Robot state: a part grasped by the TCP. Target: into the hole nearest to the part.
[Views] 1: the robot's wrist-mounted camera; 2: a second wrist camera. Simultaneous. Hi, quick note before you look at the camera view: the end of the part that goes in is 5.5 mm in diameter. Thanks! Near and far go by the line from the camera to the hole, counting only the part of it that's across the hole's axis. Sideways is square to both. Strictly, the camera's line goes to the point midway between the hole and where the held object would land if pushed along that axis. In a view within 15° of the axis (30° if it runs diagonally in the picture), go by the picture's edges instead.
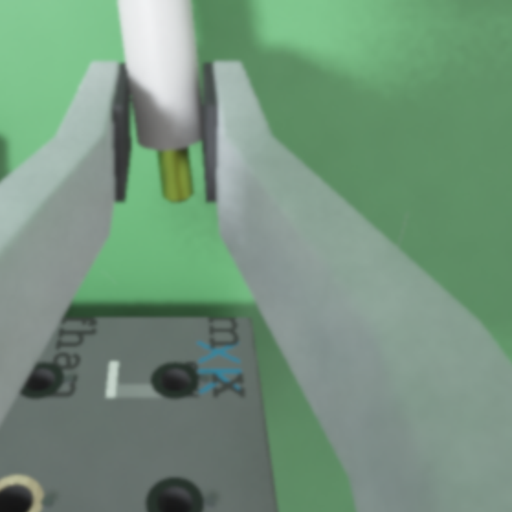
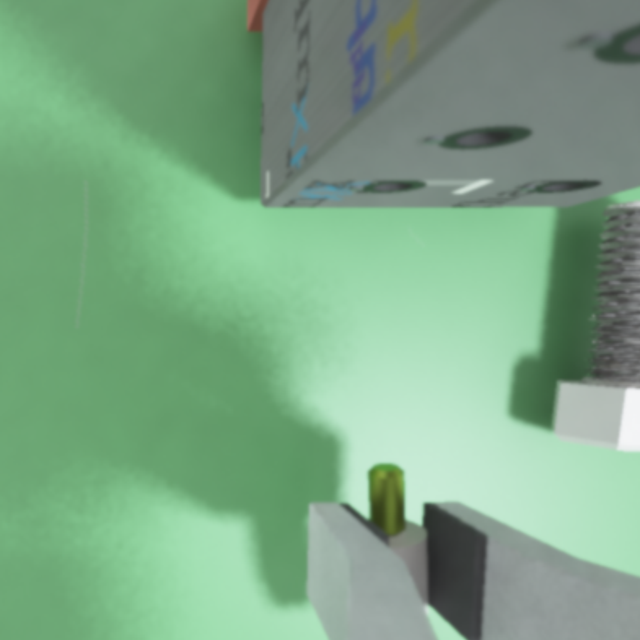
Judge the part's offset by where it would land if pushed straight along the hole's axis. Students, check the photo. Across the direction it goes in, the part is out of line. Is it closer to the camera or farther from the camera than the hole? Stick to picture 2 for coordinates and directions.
Closer
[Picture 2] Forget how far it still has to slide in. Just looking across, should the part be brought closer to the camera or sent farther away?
farther away
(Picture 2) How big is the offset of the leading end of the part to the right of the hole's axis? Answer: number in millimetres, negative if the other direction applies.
0.6
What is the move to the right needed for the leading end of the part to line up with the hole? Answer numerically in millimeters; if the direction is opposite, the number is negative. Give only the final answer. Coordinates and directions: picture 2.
-0.6
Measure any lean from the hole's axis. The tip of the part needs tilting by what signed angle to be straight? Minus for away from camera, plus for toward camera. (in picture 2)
-9°
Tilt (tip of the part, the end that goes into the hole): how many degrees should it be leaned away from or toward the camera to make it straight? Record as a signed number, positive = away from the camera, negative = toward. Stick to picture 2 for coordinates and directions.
9°
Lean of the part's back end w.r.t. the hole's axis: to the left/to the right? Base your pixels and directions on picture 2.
Right
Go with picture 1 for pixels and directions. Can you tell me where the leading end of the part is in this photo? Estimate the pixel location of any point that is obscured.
(178, 198)
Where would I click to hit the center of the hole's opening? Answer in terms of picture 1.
(175, 380)
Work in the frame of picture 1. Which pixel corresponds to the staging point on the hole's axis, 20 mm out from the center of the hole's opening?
(174, 295)
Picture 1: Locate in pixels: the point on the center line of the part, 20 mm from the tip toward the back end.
(164, 85)
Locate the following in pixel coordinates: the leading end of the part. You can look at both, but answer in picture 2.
(385, 466)
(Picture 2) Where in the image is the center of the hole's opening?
(393, 186)
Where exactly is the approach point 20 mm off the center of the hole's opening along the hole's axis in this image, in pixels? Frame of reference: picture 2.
(387, 318)
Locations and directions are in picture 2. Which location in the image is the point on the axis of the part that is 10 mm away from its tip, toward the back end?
(387, 526)
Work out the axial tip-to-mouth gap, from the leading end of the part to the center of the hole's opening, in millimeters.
42.9
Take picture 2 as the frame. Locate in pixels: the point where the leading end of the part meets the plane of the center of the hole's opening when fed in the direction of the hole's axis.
(397, 182)
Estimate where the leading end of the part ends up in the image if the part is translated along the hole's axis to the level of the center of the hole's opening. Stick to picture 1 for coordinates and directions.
(178, 393)
